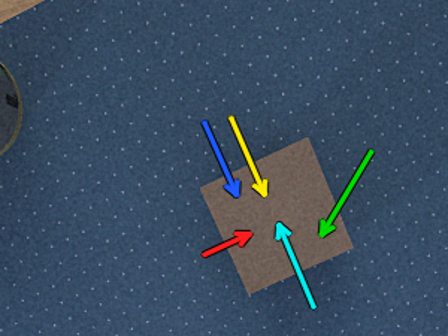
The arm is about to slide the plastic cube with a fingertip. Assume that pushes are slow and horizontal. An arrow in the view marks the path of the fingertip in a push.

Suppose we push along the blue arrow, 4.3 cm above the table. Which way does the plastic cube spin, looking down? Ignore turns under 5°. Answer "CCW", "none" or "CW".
CCW

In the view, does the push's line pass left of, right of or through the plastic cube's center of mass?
Left of it

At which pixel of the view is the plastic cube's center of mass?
[277, 219]

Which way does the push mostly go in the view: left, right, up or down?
down

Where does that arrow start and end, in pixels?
From [204, 122] to [236, 194]
